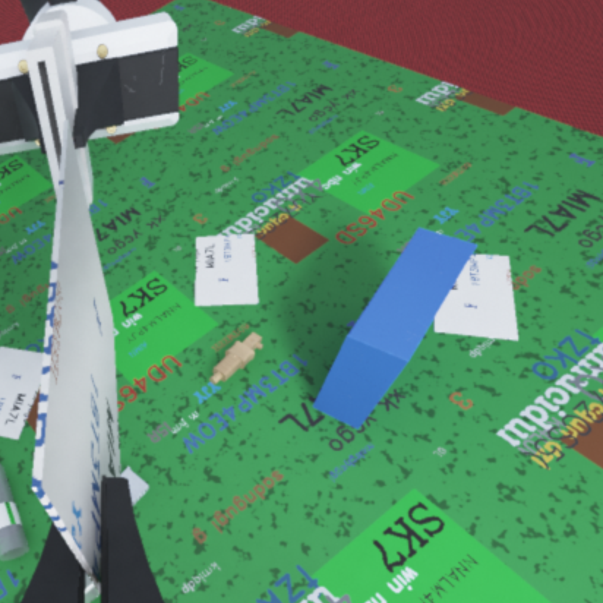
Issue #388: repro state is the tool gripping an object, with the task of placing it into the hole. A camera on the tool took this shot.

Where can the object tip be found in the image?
(92, 236)

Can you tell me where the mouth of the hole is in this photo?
(60, 160)

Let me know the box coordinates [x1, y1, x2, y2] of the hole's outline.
[36, 60, 79, 237]

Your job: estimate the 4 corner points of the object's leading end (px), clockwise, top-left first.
(65, 127), (70, 126), (112, 314), (109, 315)

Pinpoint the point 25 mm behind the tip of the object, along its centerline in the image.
(93, 298)

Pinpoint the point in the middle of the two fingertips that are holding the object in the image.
(94, 485)

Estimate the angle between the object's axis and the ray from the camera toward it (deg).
30°

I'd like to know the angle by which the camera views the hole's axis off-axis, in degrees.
19°

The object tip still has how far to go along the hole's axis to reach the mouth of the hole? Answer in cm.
5.8 cm

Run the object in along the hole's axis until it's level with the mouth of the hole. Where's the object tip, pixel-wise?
(94, 154)

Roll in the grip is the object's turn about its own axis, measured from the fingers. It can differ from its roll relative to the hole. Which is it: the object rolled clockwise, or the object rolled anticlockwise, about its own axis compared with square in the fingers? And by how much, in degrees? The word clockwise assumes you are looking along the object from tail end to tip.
anticlockwise, 13°

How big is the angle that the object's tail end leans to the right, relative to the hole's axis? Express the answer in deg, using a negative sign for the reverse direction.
1

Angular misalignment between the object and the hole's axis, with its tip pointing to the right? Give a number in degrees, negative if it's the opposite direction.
-1

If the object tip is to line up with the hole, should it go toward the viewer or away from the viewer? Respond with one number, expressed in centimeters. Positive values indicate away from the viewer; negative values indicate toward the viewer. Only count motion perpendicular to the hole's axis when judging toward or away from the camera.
0.3

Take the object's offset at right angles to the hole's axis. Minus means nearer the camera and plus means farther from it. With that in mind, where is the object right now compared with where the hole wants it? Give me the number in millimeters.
-3 mm

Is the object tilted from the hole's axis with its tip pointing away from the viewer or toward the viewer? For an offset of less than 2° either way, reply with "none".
toward

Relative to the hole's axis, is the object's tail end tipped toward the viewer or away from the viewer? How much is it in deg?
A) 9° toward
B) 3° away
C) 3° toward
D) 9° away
B

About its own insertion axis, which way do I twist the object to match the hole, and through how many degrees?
Clockwise, through 2 degrees.

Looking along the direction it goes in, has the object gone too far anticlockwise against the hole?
Yes
